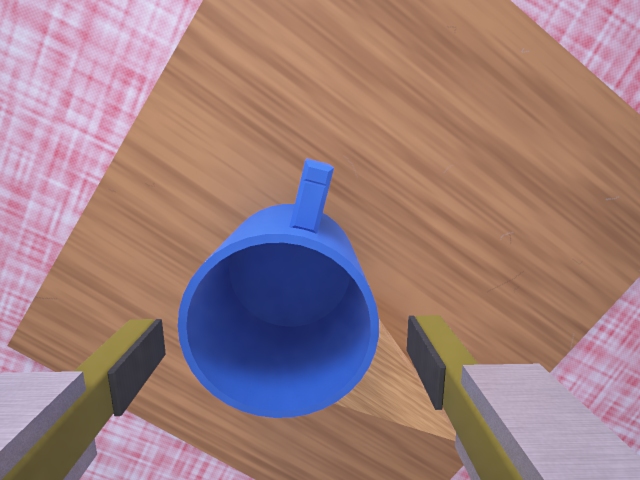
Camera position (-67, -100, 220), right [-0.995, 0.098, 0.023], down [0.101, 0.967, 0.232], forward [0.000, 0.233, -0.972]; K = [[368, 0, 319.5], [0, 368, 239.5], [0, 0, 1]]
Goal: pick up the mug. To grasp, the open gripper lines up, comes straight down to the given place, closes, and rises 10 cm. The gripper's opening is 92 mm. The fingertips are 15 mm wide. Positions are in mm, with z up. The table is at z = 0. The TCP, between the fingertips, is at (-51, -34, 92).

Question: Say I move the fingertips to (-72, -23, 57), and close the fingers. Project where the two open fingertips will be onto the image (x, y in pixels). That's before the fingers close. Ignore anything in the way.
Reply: (242, 316) and (434, 314)

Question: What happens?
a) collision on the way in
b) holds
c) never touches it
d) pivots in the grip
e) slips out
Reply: b

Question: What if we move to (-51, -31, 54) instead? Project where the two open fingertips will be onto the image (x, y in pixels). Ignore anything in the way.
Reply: (196, 304) and (387, 302)

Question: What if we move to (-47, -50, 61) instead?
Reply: (176, 270) and (380, 268)

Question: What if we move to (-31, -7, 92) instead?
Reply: (127, 404) and (360, 399)

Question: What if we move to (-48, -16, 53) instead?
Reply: (196, 332) and (383, 330)

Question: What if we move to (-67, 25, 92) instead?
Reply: (230, 462) and (450, 457)

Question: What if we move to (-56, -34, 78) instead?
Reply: (189, 319) and (410, 316)
